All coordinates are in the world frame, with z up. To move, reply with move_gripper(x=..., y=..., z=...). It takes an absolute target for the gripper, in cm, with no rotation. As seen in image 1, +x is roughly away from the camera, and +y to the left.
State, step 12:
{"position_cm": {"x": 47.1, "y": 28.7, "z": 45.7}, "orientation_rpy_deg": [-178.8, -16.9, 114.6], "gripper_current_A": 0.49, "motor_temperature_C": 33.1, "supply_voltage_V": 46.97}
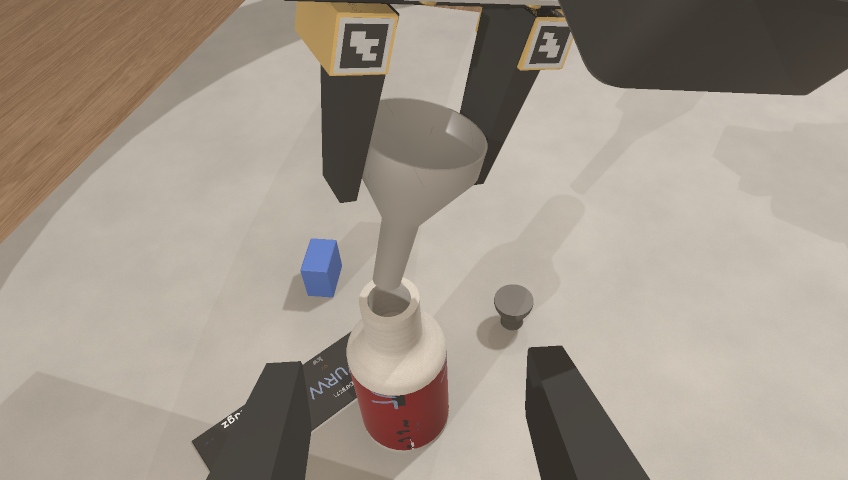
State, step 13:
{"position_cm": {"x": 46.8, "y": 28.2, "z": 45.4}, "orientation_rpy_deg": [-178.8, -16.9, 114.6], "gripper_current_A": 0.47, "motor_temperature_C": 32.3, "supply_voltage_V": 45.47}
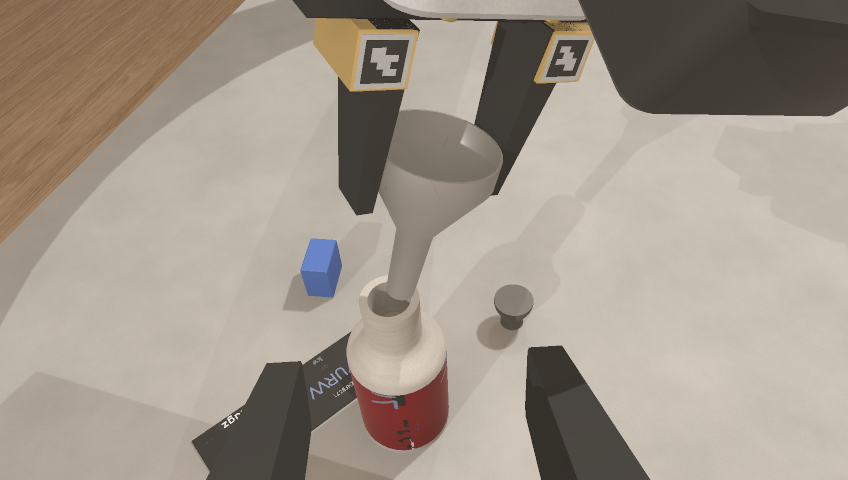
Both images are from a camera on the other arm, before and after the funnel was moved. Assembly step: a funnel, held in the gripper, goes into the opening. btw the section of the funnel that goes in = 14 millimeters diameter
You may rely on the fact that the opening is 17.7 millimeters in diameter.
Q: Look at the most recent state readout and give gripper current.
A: 0.47 A
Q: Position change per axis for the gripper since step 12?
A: {"x": -0.3, "y": -0.5, "z": -0.3}
